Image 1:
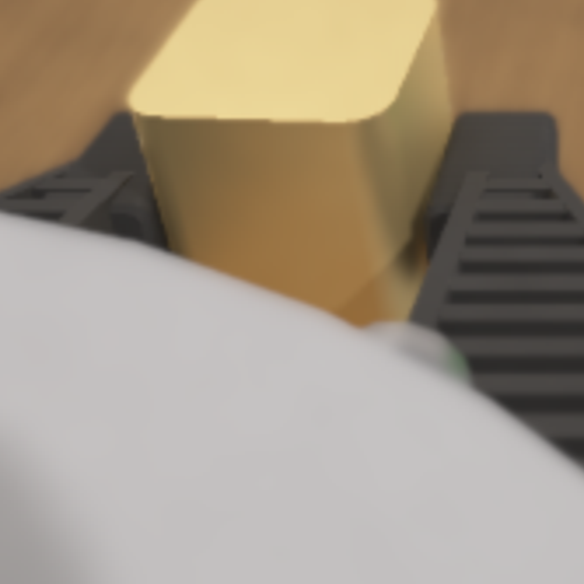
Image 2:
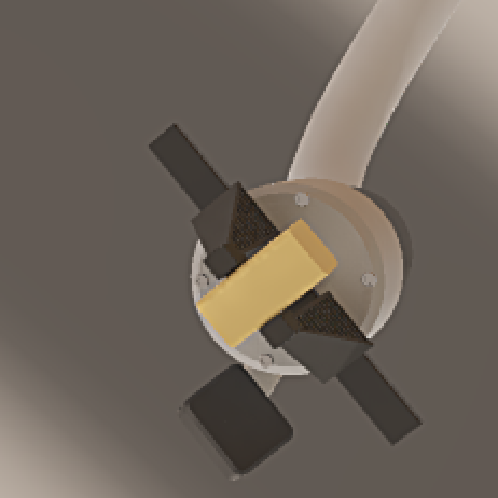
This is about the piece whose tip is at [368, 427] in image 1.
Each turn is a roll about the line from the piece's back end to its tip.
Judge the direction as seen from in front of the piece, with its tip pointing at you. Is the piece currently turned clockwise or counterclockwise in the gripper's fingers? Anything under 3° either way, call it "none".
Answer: Counterclockwise

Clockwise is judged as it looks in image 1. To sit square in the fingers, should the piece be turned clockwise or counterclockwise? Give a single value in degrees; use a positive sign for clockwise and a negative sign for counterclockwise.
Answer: -5

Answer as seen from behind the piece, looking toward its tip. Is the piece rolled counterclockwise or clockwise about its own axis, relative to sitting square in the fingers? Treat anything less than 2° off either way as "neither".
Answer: Clockwise
